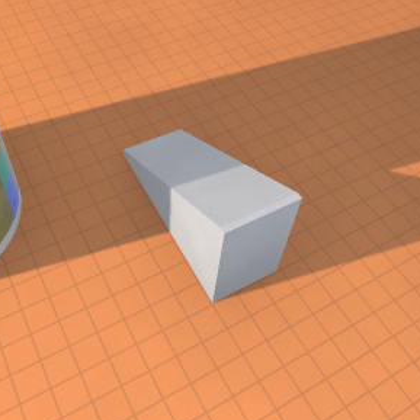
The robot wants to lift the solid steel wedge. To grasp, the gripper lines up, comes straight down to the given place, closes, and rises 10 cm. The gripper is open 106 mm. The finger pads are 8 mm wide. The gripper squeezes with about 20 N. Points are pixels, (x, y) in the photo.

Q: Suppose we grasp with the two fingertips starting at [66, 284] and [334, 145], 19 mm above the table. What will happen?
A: It's held firmly, and lifts cleanly.
